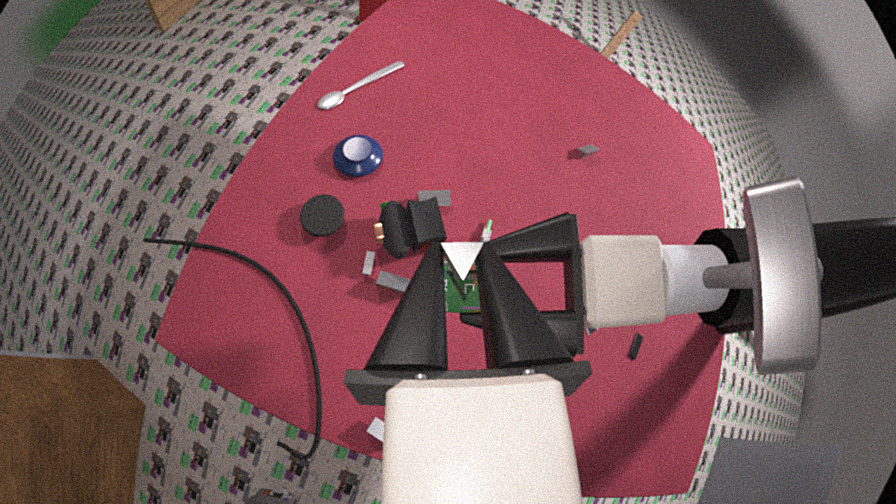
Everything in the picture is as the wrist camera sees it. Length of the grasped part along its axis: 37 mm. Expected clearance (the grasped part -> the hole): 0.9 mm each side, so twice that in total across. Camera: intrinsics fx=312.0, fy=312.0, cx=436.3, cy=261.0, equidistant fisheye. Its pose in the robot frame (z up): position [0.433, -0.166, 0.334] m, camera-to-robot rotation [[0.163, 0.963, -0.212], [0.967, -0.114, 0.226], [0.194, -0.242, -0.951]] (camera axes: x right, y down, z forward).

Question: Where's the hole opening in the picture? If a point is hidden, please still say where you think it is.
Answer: [464, 280]

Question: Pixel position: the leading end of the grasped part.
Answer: [456, 259]

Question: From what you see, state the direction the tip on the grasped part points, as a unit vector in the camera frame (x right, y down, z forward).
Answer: [-0.01, 0.04, 1.00]

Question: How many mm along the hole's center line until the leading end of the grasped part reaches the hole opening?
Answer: Can't tell exactly from nearly end-on: about 0 to 16 mm. A side view would settle it.

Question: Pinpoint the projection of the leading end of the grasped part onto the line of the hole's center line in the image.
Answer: [460, 278]

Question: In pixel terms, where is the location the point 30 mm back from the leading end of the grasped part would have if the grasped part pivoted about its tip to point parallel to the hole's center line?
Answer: [443, 248]

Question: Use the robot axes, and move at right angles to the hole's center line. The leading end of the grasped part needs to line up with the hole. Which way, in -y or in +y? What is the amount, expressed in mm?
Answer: -y, 0.1 mm

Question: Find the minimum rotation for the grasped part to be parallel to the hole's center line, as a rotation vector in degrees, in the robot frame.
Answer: [14, -9, -4]

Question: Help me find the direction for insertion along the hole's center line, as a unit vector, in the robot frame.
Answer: [0.00, 0.45, -0.89]

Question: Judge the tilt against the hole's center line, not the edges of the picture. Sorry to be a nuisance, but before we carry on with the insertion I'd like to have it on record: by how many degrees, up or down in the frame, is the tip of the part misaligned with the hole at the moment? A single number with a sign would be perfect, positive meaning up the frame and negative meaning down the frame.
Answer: +7°

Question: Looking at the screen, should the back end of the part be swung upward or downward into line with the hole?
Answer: upward

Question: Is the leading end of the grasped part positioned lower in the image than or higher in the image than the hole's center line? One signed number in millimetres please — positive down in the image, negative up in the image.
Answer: -10.6

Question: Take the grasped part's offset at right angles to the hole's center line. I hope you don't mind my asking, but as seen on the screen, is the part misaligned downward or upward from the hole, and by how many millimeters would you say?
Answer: Upward, 10.6 mm

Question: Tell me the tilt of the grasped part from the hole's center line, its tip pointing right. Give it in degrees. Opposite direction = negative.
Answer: -15

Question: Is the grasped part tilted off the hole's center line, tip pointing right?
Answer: No

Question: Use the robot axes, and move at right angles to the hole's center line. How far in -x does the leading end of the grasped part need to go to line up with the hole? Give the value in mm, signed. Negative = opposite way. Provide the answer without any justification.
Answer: -10.7
